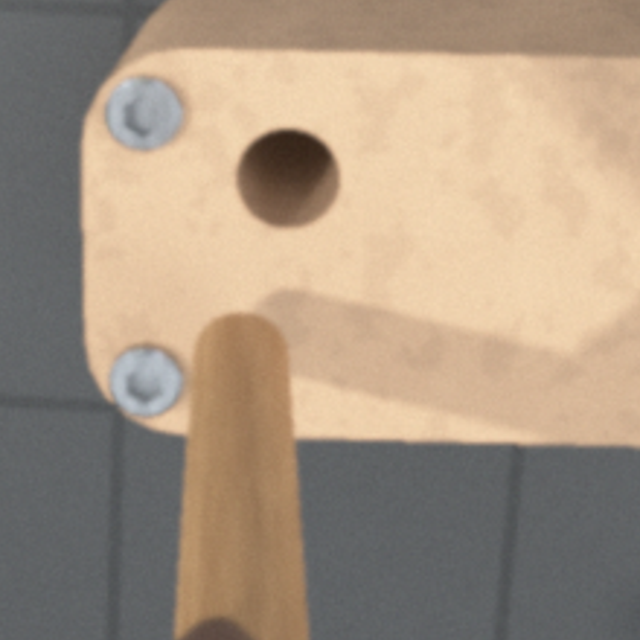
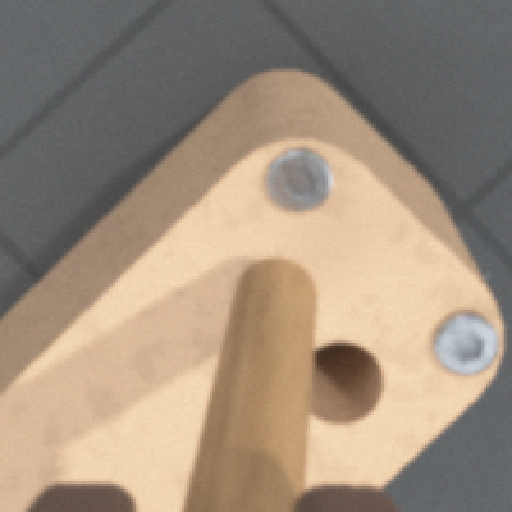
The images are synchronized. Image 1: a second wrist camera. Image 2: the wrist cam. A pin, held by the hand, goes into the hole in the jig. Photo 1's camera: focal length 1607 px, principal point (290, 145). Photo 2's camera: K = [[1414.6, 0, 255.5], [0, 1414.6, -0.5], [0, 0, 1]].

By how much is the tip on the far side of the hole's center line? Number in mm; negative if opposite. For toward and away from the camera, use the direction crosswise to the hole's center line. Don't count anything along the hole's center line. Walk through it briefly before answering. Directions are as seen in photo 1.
Photo 1: tip at (240, 351), hole at (288, 178)
Photo 2: tip at (276, 294), hole at (340, 383)
Let g be the gap along the axis, d the offset away from photo 1's camera, and s the offset to the right in photo 1
s ≈ -2.0 mm
In photo 1 it looks 15.0 mm out along the axis: 0.26 g + 0.96 d + 0.03 s = 15.0
In photo 2 it looks -9.5 mm out along the axis: 0.4 g - 0.82 d + 0.42 s = -9.5
Solving: g = 6.8 mm, d = 13.9 mm
So: +13.9

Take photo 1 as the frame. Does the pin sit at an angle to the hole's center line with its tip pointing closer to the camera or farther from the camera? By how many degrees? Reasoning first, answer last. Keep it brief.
Tip at (240, 351)
30 mm back along its center line: (241, 541)
If it were straight, that would be at (214, 515)
The difference has a component of 22.6 px farther from the camera
At about 13.6 px/mm, that's 22.6 / 13.6 = 1.7 mm
Its back end leans asin(1.7 / 30) = 3° that way, so its tip points closer to the camera
So: 3° closer

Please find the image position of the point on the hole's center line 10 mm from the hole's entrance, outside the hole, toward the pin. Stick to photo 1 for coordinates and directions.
(284, 211)

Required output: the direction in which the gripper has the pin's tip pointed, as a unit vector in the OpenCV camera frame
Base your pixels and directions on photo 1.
[-0.03, -0.30, 0.95]

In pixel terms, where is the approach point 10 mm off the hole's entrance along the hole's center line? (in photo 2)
(348, 425)

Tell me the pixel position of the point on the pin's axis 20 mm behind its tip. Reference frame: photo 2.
(264, 374)

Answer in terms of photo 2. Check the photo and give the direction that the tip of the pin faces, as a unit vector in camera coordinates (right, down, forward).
[0.07, -0.13, 0.99]

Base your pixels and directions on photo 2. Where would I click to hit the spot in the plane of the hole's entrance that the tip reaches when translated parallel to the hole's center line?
(274, 271)

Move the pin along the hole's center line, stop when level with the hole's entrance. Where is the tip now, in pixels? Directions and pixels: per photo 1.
(245, 324)
